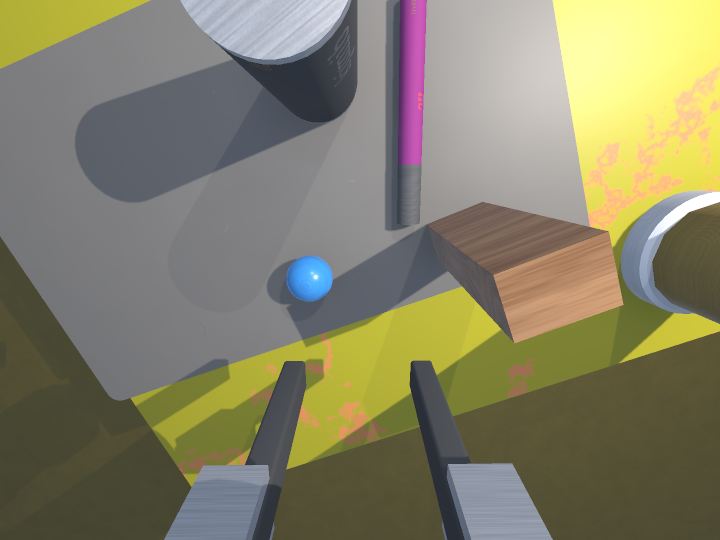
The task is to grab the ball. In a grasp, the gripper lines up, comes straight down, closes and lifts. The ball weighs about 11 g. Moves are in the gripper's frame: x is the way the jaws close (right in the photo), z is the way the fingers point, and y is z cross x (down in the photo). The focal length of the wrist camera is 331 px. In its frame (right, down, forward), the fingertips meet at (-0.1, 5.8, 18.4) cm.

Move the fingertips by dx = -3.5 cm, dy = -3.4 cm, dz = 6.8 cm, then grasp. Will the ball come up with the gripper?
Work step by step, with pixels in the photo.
Open fingertips: (269, 279) and (349, 278)
Their height above the table: 1.7 cm
Way in: clear.
The fingers overlap it by 1.6 cm from their tips.
Width at the pads: 3.2 cm
Once gripped, the pads press on it about 10° from head-on.
Weight: about 11 g
Center of mass: (309, 278), 0.0 cm horizontally from the middle of where it's gripped
The pads can hold that.
Answer: Yes.
